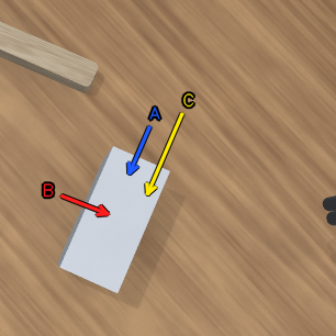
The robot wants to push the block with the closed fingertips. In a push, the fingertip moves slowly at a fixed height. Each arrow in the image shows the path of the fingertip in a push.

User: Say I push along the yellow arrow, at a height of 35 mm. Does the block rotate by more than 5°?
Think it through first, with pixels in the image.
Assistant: The push goes from (182, 114) to (147, 193).
In the image, it goes mostly down.
The center of mass is at (109, 220).
The push's line passes right of the center of mass.
Pushing down, right of the center of mass, turns it clockwise.
Answer: Yes
